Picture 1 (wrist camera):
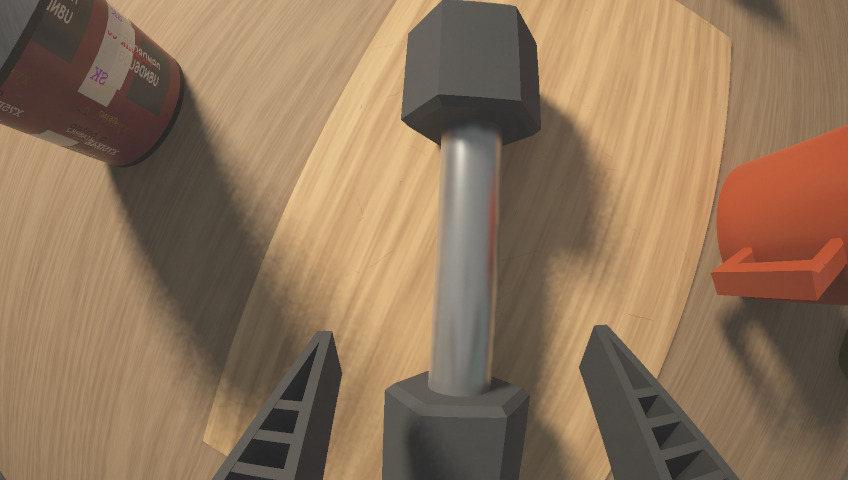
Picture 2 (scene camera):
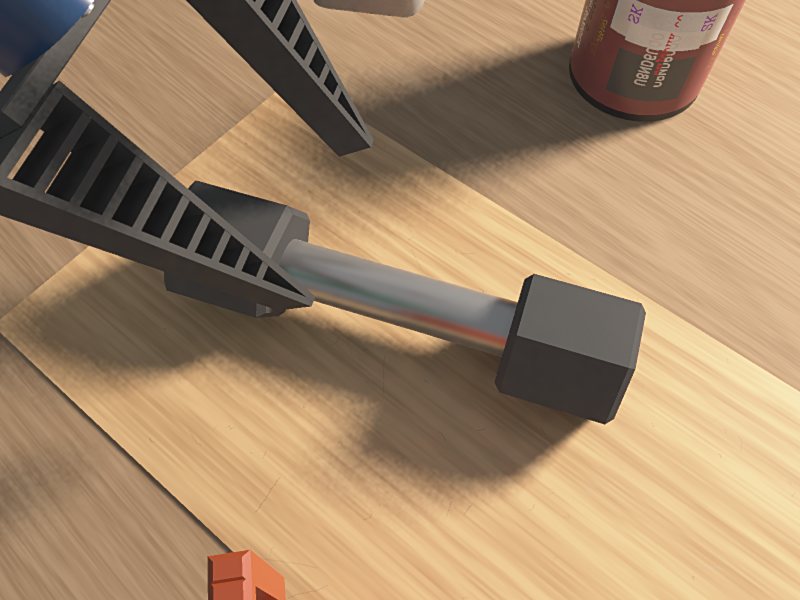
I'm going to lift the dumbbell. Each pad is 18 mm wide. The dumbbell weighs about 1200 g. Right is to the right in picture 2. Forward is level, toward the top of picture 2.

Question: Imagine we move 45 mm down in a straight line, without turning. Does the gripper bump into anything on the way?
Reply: No
